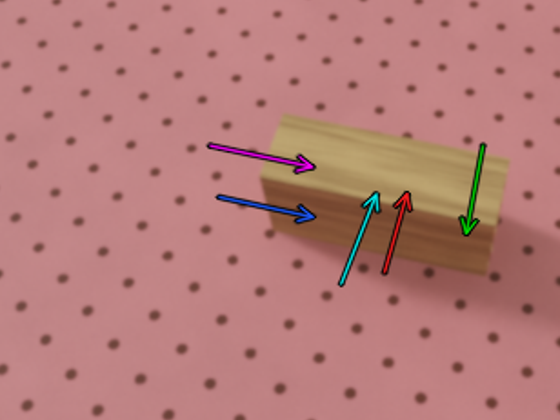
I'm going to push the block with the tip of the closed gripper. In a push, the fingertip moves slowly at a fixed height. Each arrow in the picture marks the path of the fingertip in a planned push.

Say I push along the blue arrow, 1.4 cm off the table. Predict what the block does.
It slides, and turns counterclockwise by about 10° (seen from above).
